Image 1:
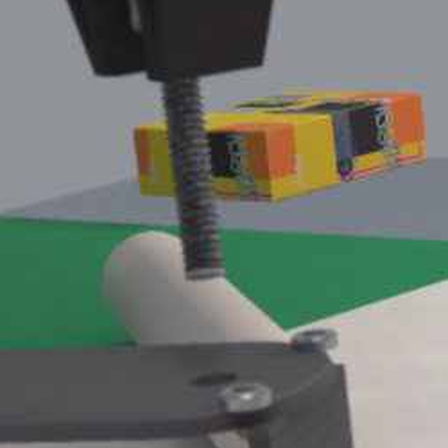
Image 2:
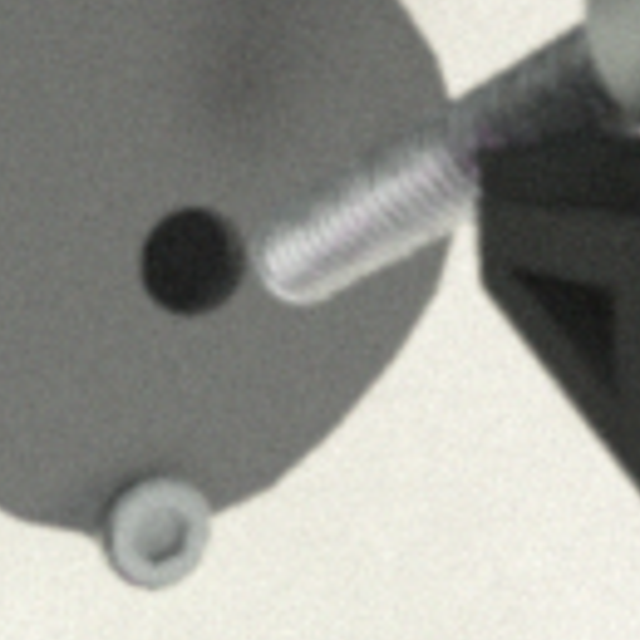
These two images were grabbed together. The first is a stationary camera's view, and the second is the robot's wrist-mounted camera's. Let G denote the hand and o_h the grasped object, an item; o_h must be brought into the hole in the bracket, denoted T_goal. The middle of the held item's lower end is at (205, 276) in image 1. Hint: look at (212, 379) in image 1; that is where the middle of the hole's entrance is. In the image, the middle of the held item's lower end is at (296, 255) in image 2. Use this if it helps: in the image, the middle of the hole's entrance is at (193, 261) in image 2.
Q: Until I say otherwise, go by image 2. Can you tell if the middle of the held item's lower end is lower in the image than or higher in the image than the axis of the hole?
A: higher

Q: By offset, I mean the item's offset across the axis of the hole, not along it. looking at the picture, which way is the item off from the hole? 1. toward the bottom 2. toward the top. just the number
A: 2

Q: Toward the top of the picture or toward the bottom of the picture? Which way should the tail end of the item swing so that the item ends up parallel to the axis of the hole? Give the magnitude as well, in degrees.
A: down, 20°

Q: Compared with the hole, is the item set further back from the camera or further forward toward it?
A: Further back

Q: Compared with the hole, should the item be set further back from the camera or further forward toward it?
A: Further forward

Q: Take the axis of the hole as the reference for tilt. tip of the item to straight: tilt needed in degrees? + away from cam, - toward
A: +3°

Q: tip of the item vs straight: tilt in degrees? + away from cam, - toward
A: -3°

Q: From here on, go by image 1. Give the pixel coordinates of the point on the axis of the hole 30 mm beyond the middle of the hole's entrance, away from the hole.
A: (188, 166)

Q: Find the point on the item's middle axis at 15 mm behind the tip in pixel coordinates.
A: (191, 171)

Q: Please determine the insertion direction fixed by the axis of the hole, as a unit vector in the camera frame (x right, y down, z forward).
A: [0.11, 0.99, 0.12]

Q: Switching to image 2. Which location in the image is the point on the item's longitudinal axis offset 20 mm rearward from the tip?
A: (482, 149)

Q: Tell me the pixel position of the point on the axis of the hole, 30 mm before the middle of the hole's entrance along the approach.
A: (391, 305)

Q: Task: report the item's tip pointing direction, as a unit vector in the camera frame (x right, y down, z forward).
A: [-0.61, 0.36, 0.71]

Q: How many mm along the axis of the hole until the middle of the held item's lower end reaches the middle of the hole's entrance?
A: 14.1 mm

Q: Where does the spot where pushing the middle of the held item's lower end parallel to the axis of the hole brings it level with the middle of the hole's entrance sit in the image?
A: (212, 238)

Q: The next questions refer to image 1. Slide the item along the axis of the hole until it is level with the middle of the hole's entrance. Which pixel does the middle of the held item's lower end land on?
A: (216, 376)

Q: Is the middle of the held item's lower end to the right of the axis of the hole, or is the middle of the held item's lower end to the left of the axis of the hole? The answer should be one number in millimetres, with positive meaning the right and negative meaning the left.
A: 0.6

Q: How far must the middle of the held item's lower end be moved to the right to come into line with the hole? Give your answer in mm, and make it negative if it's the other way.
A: -0.6
